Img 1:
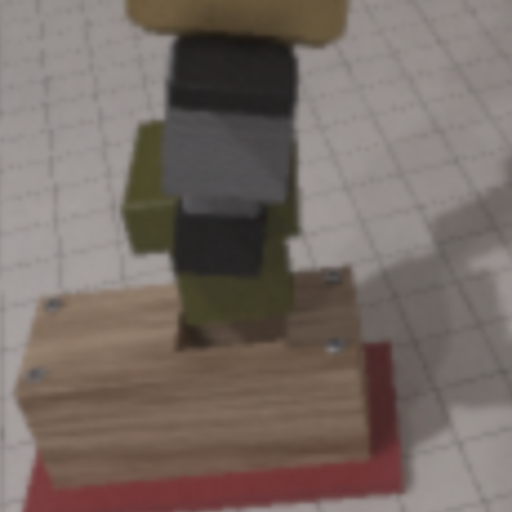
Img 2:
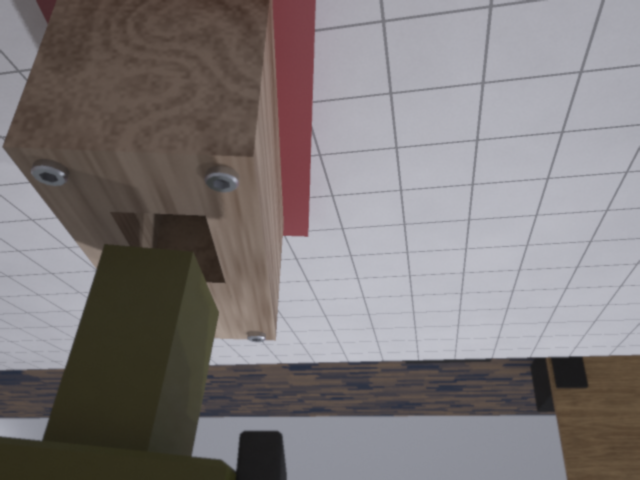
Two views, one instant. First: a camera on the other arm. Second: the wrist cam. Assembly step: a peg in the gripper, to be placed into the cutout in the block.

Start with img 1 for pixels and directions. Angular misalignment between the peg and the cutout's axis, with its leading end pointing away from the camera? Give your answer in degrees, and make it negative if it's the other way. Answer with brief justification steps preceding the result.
If it were straight, the peg would be seen about 48° from end-on
It's seen about 52° from end-on
Its back end leans 52 - 48 = 4° away from the camera, so its leading end points towards the camera
Answer: -4
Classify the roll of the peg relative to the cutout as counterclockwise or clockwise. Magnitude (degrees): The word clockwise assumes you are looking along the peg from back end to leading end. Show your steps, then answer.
Across its leading end, its midline runs from (188, 307) to (294, 295)
Matched to the cutout, that would run from (188, 306) to (294, 296)
So it's rolled about 1° counterclockwise
Answer: Counterclockwise, 1 degree
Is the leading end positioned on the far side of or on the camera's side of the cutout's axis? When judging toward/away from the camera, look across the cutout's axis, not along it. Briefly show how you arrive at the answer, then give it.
Img 1: leading end at (241, 301), cutout at (232, 323)
Img 2: leading end at (168, 282), cutout at (174, 251)
Let g be the gap along the axis, d the offset away from img 1's camera, and s the offset to the right in img 1
s ≈ 3.7 mm
In img 1 it looks 5.3 mm out along the axis: 0.74 g + 0.68 d - 0.01 s = 5.3
In img 2 it looks -0.2 mm across the axis (right is positive): -0.89 d - 0.45 s = -0.2
Solving: g = 8.7 mm, d = -1.6 mm
Answer: Camera's side
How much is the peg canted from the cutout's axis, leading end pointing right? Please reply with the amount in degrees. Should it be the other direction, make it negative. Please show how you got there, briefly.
Leading end at (241, 301)
10 mm back along its center line: (235, 273)
If it were straight, that would be at (235, 274)
The difference has a component of 0.6 px right
At about 3.71 px/mm, that's 0.6 / 3.71 = 0.2 mm
Its back end leans asin(0.2 / 10) = 1° that way, so its leading end points left
Answer: -1
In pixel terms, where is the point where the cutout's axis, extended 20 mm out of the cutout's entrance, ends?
(219, 270)
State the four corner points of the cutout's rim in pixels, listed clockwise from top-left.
(179, 307), (288, 296), (287, 340), (174, 351)
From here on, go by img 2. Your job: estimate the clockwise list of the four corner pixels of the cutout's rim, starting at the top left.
(109, 211), (205, 215), (225, 283), (150, 280)
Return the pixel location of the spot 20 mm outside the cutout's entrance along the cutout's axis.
(159, 343)
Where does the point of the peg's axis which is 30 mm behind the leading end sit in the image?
(129, 441)
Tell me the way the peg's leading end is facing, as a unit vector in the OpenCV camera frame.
[0.10, -0.88, 0.47]
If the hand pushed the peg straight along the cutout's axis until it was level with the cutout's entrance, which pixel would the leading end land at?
(175, 243)
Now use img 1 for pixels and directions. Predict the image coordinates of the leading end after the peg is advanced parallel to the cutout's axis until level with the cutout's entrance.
(246, 324)
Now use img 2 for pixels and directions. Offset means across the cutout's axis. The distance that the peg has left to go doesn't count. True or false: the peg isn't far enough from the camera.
True
